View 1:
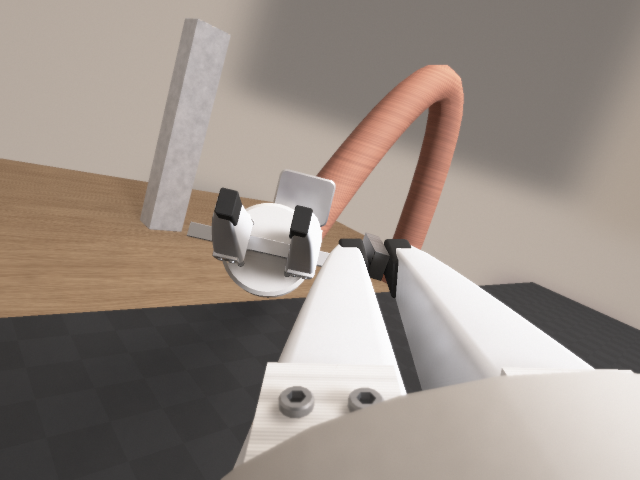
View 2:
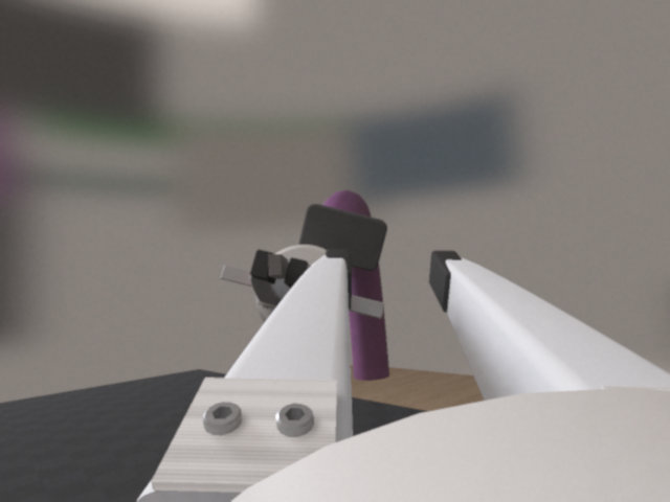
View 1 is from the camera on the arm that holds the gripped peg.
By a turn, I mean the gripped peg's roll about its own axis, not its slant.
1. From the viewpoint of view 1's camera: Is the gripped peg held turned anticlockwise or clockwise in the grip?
clockwise

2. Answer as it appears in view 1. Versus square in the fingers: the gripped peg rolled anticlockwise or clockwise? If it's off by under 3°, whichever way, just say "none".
clockwise

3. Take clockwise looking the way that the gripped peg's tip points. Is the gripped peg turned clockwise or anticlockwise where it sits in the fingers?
clockwise

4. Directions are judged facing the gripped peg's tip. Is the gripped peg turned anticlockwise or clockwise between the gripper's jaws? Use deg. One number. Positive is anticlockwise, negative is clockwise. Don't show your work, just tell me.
18
